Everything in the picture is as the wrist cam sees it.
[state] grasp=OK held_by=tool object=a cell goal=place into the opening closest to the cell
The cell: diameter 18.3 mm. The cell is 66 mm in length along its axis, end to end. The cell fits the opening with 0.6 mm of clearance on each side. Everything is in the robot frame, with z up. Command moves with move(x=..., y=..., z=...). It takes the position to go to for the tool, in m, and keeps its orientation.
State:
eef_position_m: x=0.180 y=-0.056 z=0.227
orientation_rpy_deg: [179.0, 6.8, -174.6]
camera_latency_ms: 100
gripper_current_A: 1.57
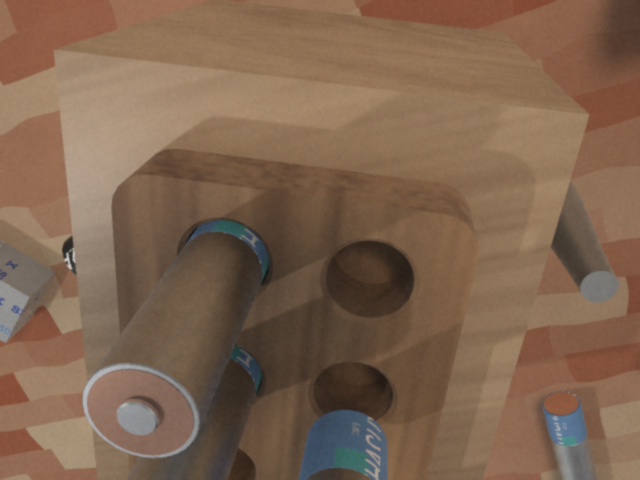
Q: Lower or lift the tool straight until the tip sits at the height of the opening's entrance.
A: move(x=0.180, y=-0.056, z=0.215)

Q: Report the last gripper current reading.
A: 1.57 A
